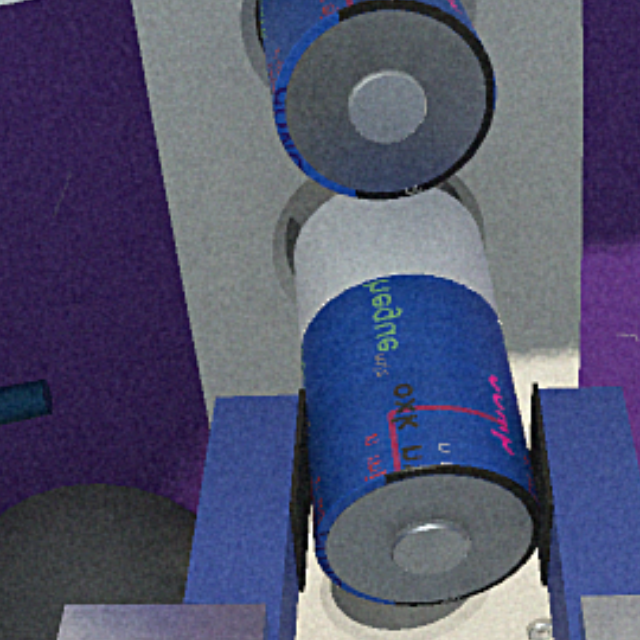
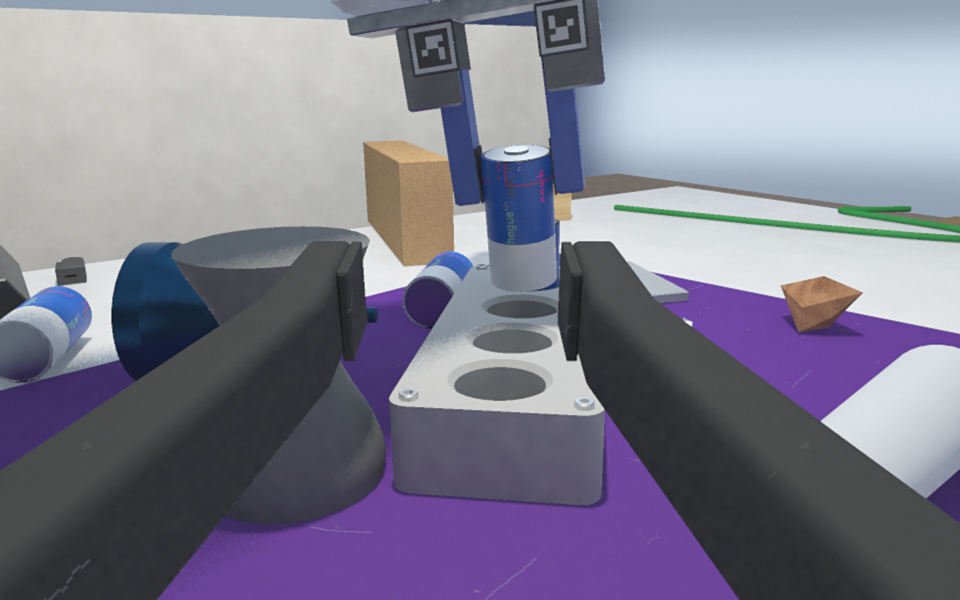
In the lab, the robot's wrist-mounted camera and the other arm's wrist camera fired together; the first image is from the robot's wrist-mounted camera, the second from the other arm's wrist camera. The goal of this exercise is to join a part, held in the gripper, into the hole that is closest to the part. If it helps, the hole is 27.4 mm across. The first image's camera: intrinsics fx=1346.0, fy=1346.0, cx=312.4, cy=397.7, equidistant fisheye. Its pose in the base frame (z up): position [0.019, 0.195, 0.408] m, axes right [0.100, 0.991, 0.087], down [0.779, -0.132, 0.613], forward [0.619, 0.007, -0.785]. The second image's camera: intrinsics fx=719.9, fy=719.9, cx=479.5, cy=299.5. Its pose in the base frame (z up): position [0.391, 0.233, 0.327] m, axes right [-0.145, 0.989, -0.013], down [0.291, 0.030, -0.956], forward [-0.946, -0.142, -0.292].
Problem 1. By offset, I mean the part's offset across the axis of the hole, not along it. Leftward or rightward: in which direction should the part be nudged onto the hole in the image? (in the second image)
Leftward

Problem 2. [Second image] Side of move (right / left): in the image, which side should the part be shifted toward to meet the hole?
Left

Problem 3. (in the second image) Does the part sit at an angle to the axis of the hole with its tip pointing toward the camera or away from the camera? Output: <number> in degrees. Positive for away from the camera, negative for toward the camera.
8

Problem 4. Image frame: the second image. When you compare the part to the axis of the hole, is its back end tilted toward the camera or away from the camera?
toward

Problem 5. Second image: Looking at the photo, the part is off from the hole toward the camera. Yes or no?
No

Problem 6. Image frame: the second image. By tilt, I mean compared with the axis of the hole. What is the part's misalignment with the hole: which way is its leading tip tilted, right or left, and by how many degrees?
Right, 3 degrees

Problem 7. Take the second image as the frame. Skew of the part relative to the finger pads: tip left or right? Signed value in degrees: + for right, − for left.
-5
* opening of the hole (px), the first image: [379, 246]
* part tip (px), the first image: [387, 253]
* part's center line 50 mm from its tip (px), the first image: [429, 542]
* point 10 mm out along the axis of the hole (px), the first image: [388, 284]
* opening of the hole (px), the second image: [521, 305]
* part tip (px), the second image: [523, 278]
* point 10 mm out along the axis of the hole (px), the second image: [521, 281]
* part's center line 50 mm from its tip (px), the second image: [516, 152]
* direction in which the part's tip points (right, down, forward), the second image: [0.08, 0.91, 0.42]
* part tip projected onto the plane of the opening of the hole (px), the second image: [523, 302]
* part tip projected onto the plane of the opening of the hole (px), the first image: [378, 218]
